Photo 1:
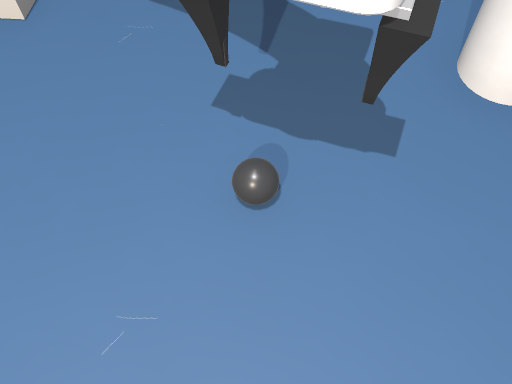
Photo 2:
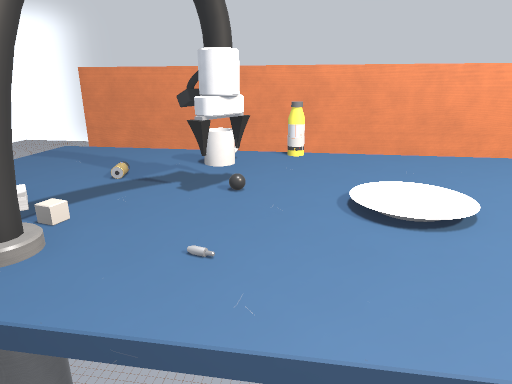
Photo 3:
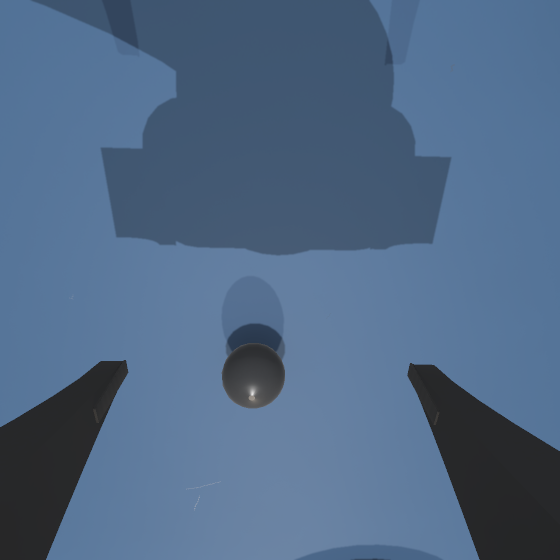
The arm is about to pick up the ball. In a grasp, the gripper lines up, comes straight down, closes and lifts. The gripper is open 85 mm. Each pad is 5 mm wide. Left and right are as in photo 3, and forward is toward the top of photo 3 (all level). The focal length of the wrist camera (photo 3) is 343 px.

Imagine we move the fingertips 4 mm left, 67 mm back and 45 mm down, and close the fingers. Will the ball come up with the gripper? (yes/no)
no

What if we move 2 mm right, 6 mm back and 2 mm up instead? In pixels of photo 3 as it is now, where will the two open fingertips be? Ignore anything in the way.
(133, 387) and (412, 390)

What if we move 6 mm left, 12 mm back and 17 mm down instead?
(134, 362) and (369, 365)
